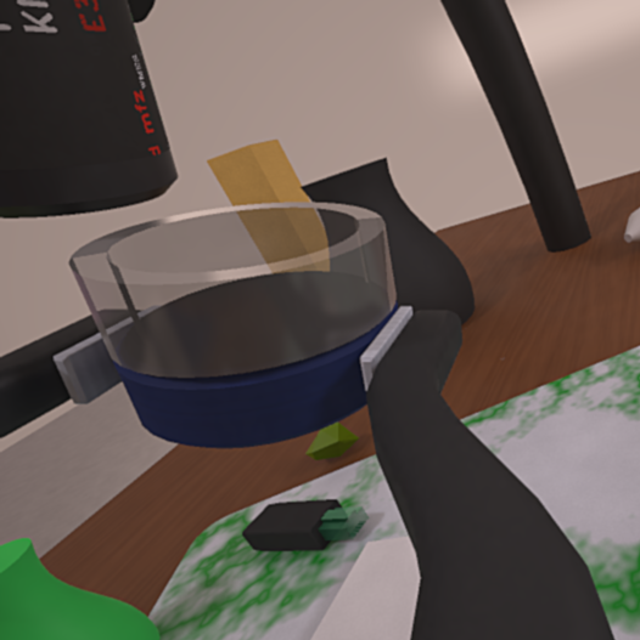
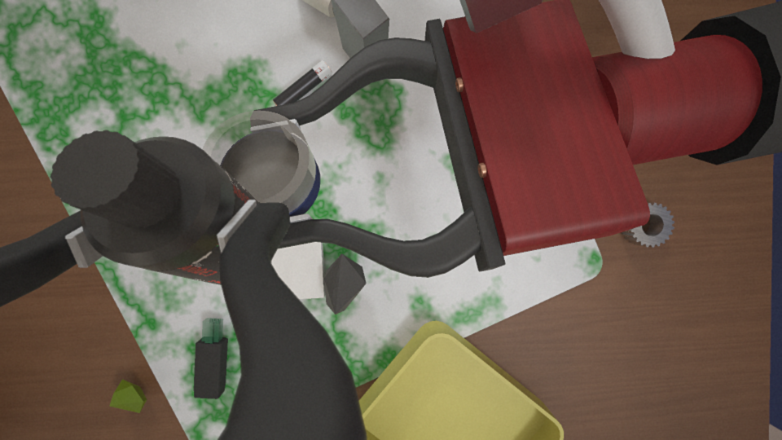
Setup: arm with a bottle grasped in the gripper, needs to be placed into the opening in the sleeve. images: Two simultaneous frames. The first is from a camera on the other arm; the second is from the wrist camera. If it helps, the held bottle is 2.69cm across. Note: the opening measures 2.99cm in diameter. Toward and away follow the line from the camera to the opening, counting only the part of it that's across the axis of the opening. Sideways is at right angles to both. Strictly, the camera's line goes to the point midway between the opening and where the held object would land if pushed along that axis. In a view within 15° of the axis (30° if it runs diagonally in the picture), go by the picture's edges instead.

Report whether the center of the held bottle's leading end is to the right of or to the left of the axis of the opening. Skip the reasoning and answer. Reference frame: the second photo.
Left
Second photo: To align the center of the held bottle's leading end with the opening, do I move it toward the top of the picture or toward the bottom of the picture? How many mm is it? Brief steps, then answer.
Leading end at (236, 242), opening at (254, 159)
Gap along the axis ≈ 3.3 mm
Pushed straight in, it lands at (240, 243)
Its miss has a component of 85.1 px toward the bottom of the picture
Scale that way ≈ 2.94 px/mm
Offset = 85.1 / 2.94 = 28.9 mm
So: Up, 28.9 mm
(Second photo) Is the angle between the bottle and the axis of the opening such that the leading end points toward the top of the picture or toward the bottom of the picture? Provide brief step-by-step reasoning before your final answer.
Leading end at (236, 242)
50 mm back along its center line: (118, 179)
If it were straight, that would be at (116, 190)
The difference has a component of 10.7 px toward the top of the picture
At about 5.66 px/mm, that's 10.7 / 5.66 = 1.9 mm
Its rear end leans asin(1.9 / 50) = 2° that way, so its leading end points toward the bottom of the picture
So: Down
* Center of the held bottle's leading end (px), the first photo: (70, 196)
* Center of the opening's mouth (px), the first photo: (244, 234)
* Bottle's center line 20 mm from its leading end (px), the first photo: (10, 43)
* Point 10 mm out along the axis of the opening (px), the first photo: (223, 160)
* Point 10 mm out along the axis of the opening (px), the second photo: (243, 146)
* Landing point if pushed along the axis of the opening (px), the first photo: (80, 219)
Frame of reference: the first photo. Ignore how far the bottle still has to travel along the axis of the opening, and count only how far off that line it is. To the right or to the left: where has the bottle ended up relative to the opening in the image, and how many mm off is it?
To the left, 17.8 mm
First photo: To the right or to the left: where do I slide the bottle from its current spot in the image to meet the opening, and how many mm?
To the right, 17.8 mm
